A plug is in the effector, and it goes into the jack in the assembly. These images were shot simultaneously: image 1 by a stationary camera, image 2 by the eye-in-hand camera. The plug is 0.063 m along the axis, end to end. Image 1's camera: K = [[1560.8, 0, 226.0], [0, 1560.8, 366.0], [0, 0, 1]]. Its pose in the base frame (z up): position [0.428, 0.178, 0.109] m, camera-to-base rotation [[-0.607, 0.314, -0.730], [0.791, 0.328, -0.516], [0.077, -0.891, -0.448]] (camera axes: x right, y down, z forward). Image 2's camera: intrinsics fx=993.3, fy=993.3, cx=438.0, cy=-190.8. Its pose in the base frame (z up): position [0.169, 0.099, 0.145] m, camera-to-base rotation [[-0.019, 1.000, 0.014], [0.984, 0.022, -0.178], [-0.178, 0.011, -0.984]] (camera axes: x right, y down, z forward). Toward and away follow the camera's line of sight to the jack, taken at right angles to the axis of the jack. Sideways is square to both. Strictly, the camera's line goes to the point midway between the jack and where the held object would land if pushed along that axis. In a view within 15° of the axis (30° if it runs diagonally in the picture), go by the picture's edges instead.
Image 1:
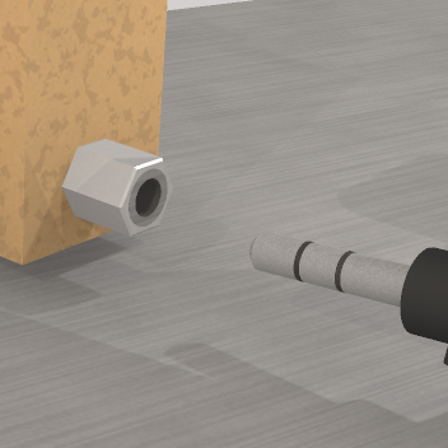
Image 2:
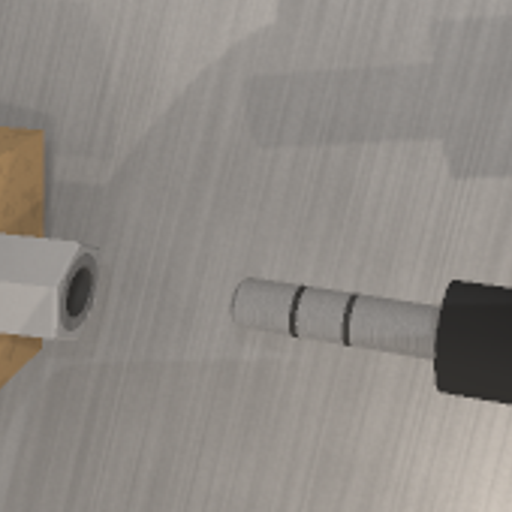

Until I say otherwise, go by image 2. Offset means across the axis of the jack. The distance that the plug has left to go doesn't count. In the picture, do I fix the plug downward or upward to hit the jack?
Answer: Fix it downward in the picture.
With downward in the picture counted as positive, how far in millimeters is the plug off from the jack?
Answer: -1 mm
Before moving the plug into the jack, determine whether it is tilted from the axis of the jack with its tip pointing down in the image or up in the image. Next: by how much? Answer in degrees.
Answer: 2° up
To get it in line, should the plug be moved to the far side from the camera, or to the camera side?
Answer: To the camera side, 2 mm.
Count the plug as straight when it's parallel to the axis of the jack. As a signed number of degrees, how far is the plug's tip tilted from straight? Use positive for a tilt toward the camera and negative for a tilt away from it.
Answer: -5°
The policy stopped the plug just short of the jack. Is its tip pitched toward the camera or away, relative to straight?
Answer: Its tip is pitched away from the camera.
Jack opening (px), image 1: [148, 197]
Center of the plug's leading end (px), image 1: [258, 249]
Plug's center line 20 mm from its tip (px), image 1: [365, 276]
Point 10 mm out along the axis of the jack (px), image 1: [195, 214]
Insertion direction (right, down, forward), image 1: [-0.79, -0.33, 0.52]
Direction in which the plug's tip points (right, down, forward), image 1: [-0.80, -0.25, 0.55]
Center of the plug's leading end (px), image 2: [238, 301]
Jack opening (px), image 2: [79, 291]
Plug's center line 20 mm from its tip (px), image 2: [375, 323]
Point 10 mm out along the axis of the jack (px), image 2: [145, 299]
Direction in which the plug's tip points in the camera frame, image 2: [-0.96, -0.02, 0.26]
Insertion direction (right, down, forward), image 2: [-0.98, -0.02, 0.18]
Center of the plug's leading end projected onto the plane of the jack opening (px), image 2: [87, 283]
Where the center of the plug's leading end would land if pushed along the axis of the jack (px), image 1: [147, 209]
